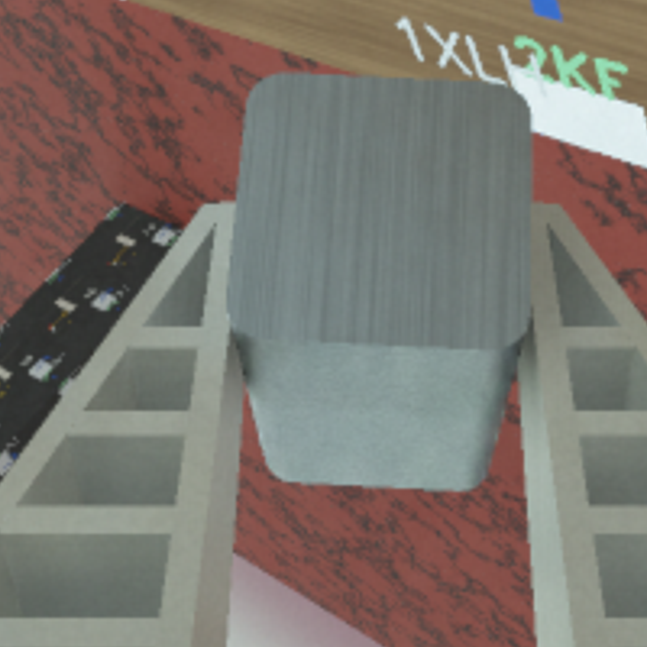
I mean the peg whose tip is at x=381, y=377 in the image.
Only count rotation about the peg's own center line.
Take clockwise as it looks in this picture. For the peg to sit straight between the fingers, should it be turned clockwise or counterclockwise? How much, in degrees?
counterclockwise, 3°
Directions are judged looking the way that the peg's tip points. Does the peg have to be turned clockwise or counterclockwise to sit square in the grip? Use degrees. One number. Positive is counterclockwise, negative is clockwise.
3
